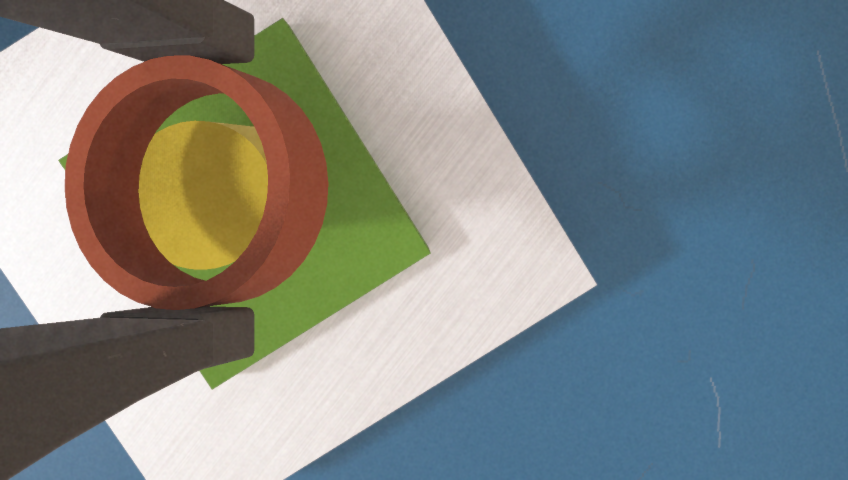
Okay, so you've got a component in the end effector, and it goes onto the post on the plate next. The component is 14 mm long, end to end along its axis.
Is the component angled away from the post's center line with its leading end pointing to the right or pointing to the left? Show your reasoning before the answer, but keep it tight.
Leading end at (221, 187)
10 mm back along its center line: (188, 184)
If it were straight, that would be at (209, 191)
The difference has a component of 21.7 px to the left
At about 6.87 px/mm, that's 21.7 / 6.87 = 3.2 mm
Its tail end leans asin(3.2 / 10) = 19° that way, so its leading end points to the right
=> right

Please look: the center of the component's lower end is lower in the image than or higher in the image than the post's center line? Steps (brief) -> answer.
Leading end at (221, 187), post at (199, 195)
Gap along the axis ≈ 15.6 mm
Pushed straight on, it lands at (237, 183)
Its miss has a component of 12.1 px toward the top of the picture
Scale that way ≈ 5.77 px/mm
Offset = 12.1 / 5.77 = 2.1 mm
=> higher

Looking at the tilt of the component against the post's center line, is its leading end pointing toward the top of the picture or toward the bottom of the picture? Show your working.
Leading end at (221, 187)
10 mm back along its center line: (188, 184)
If it were straight, that would be at (209, 191)
The difference has a component of 6.7 px toward the top of the picture
At about 6.82 px/mm, that's 6.7 / 6.82 = 1.0 mm
Its tail end leans asin(1.0 / 10) = 6° that way, so its leading end points toward the bottom of the picture
=> down
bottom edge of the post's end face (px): (201, 269)
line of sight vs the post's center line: 12 degrees
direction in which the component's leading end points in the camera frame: [0.28, 0.00, 0.96]
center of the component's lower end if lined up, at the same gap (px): (179, 201)
